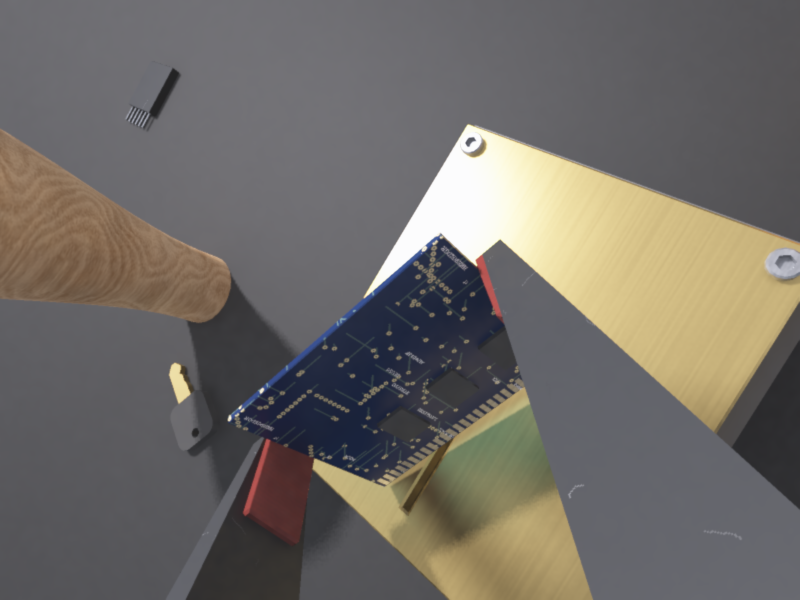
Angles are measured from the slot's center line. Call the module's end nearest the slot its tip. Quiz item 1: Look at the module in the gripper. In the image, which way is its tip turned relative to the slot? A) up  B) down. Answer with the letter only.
B
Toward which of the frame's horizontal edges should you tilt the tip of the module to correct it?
Toward the top edge
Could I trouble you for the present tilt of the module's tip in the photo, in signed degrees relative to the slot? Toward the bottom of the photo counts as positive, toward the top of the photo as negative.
+16°
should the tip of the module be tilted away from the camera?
yes
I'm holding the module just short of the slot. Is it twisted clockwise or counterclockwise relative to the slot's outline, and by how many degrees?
Clockwise, 24 degrees.
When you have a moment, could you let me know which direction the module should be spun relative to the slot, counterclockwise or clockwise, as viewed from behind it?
Counterclockwise
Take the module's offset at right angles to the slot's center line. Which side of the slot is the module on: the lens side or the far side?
the lens side
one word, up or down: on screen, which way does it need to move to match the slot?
up
